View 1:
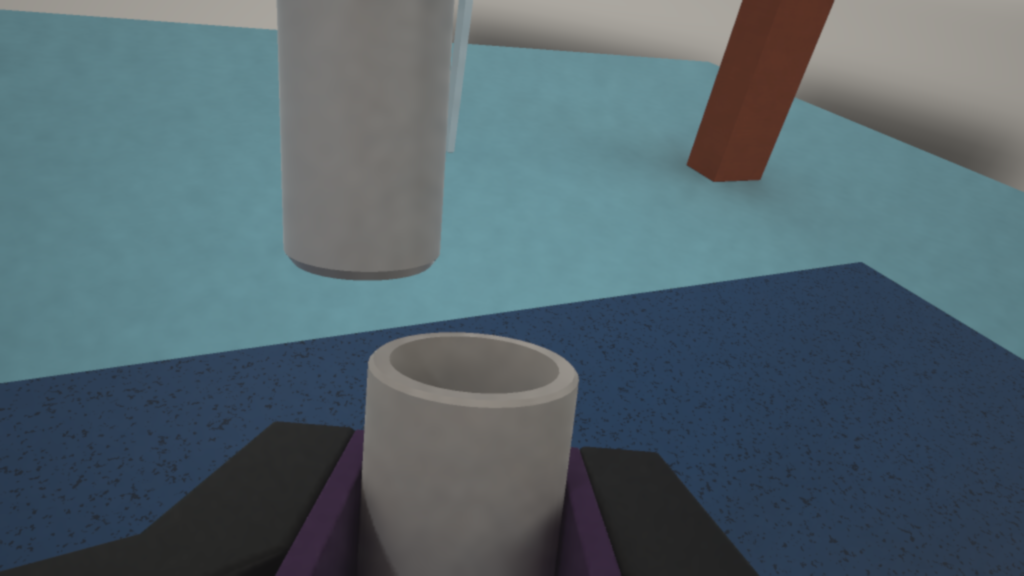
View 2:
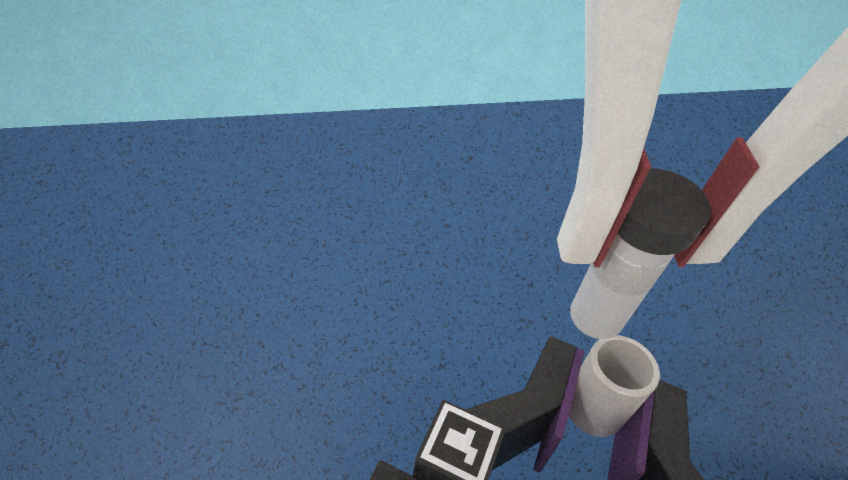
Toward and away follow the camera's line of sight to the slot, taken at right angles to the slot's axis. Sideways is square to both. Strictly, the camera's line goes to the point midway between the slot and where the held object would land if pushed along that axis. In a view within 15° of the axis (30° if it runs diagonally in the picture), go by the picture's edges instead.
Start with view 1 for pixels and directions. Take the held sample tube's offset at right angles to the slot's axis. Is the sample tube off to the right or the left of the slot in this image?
The left
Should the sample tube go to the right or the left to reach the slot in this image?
The right
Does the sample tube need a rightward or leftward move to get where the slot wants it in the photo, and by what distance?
Rightward, 10 mm
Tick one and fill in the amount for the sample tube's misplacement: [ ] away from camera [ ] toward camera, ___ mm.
Away from camera, 7 mm
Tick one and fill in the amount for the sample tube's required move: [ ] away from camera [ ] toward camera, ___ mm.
Toward camera, 7 mm
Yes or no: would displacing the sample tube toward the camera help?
Yes
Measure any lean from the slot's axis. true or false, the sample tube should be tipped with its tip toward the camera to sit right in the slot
true
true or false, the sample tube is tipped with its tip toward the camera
false
